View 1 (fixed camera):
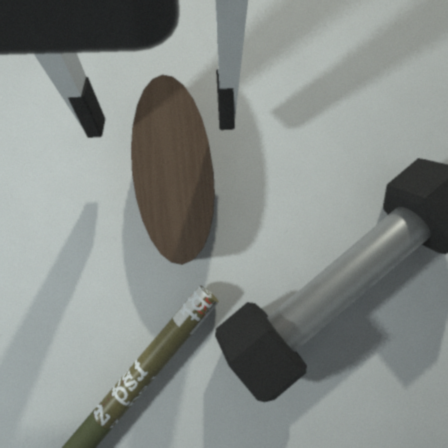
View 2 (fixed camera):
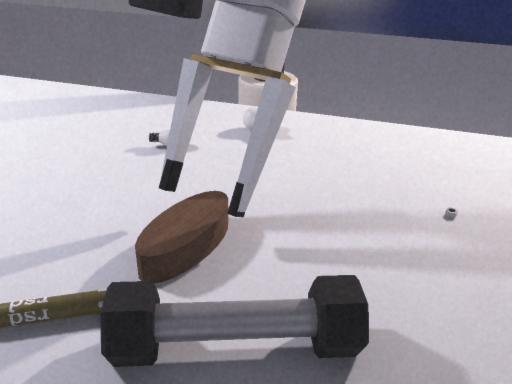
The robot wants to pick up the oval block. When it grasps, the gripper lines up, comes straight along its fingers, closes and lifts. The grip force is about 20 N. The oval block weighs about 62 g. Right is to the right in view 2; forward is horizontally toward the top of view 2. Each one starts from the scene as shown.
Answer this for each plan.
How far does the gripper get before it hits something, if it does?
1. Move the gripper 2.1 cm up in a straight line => All the way
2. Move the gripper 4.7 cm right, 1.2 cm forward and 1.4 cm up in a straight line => All the way
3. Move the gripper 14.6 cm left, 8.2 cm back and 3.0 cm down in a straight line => About 1.5 cm
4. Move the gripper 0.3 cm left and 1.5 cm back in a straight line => All the way
